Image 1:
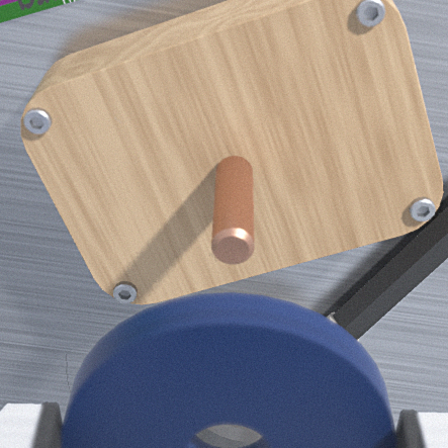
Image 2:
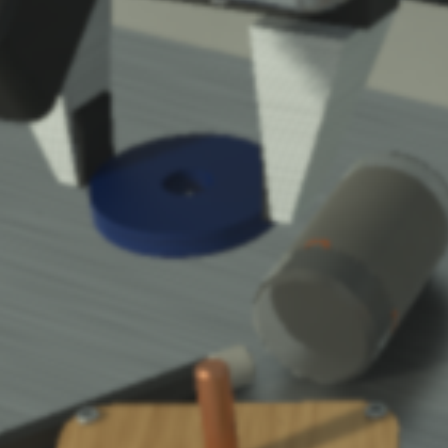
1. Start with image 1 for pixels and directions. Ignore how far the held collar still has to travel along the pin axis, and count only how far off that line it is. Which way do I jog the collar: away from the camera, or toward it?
away
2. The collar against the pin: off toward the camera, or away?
toward the camera
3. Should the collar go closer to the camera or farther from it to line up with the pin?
Farther
